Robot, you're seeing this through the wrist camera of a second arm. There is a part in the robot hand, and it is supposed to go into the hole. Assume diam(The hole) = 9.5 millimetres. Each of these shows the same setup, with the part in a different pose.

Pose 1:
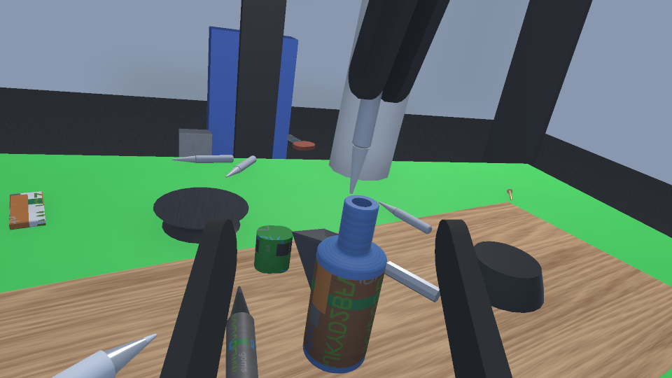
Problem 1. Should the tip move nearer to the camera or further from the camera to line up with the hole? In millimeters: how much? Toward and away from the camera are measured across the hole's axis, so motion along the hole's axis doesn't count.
Further, 5.8 mm
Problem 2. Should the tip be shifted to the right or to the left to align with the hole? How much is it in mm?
Right, 5.5 mm
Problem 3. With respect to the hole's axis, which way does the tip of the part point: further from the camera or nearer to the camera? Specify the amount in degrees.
Nearer, 1°
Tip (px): (351, 193)

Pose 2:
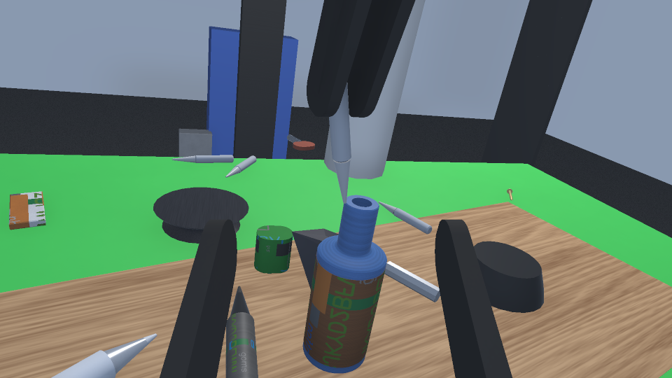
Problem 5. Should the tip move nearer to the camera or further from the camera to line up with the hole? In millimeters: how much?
Further, 5.9 mm
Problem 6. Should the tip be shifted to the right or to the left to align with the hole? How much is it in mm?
Right, 7.6 mm
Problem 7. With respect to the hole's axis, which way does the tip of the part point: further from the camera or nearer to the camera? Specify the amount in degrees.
Further, 10°
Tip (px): (344, 202)

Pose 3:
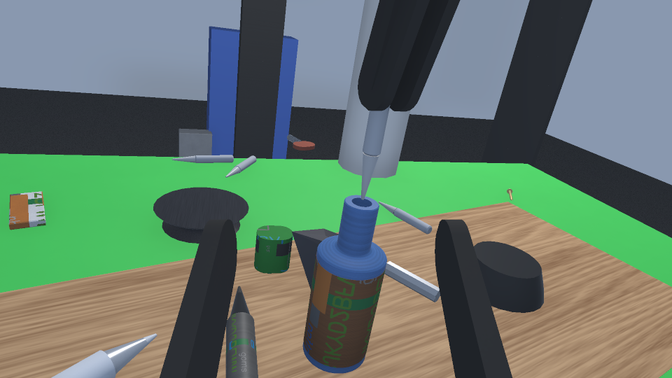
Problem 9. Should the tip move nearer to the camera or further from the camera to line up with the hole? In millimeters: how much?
0.0 mm
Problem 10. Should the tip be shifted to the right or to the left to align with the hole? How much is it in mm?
0.0 mm
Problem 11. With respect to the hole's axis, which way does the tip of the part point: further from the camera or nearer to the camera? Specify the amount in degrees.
0°
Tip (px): (362, 199)

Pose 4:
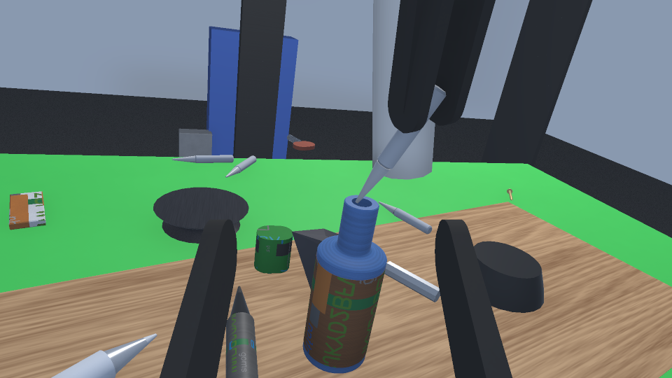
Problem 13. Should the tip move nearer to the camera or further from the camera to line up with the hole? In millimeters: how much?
Further, 2.0 mm
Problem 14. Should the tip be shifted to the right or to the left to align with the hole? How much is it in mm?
Right, 2.4 mm
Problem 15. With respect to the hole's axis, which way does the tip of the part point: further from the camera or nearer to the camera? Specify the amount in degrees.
Further, 1°
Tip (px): (356, 202)

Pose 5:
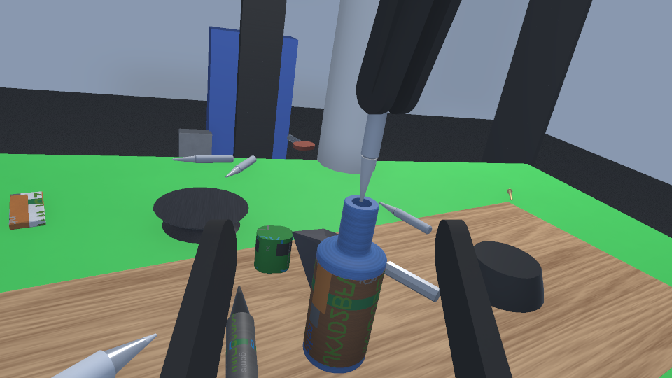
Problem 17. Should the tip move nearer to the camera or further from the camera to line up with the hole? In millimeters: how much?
Nearer, 0.6 mm
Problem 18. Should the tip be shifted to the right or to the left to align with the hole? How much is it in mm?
Right, 0.5 mm
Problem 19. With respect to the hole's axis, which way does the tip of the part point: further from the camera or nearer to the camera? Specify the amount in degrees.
0°
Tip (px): (361, 201)

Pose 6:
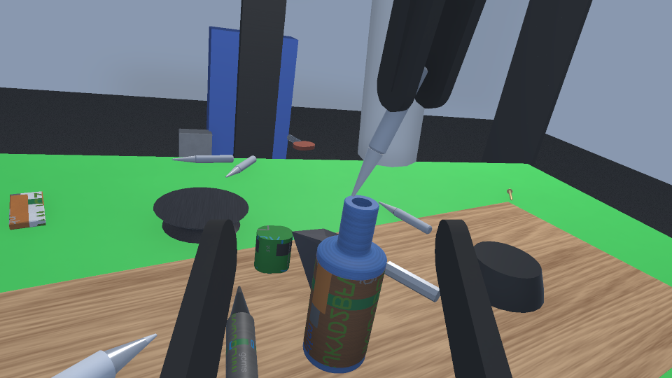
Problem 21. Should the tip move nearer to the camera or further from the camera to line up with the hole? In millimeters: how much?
Further, 8.3 mm
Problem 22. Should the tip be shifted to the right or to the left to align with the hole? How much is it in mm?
Right, 4.5 mm
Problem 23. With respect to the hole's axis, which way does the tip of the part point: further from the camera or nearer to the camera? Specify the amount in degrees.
Nearer, 12°
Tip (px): (352, 195)
